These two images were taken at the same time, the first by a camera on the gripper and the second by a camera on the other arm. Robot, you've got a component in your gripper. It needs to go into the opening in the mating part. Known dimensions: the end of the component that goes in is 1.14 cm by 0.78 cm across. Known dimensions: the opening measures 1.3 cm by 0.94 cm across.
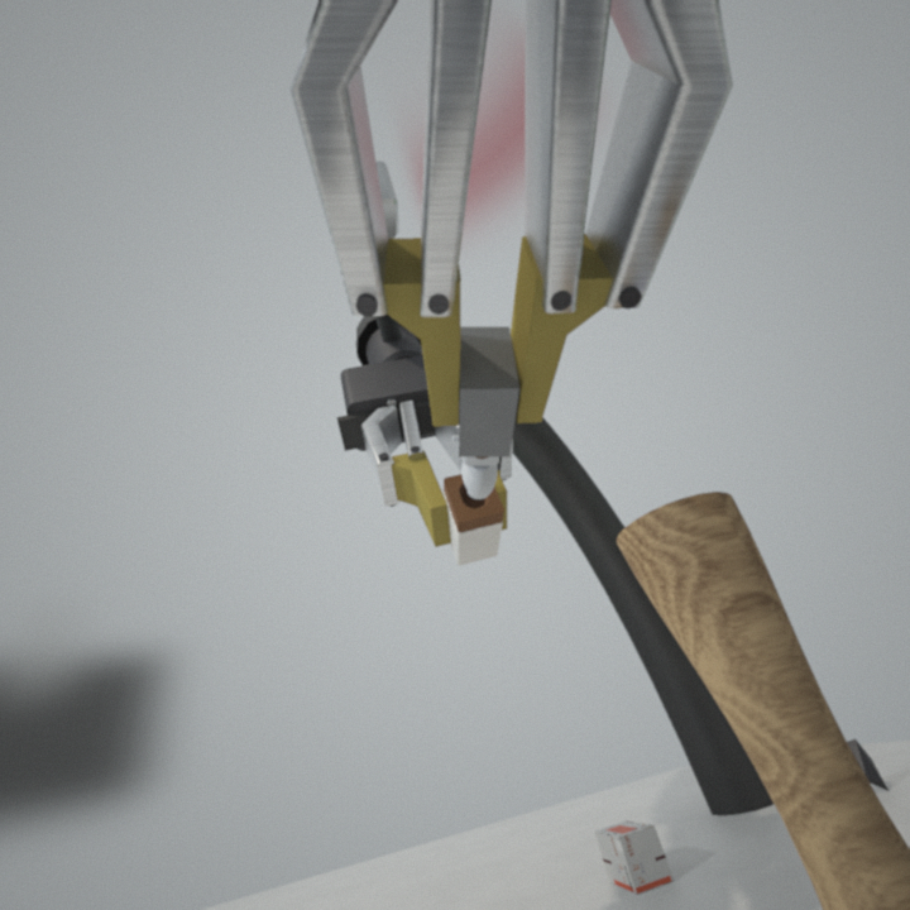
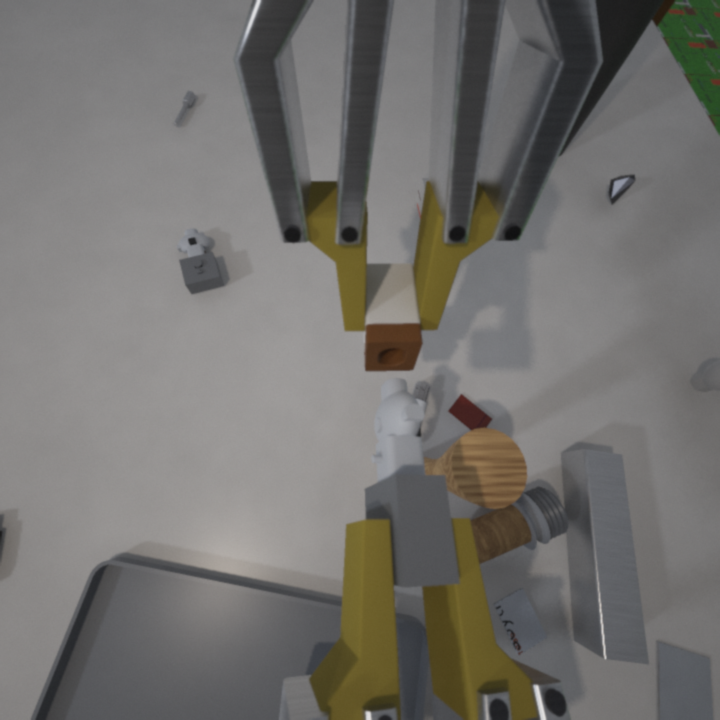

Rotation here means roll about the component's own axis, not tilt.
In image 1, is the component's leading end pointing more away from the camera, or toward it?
away
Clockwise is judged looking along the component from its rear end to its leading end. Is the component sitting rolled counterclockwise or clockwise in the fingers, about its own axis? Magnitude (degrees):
clockwise, 3°
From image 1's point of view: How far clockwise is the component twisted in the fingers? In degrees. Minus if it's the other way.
3
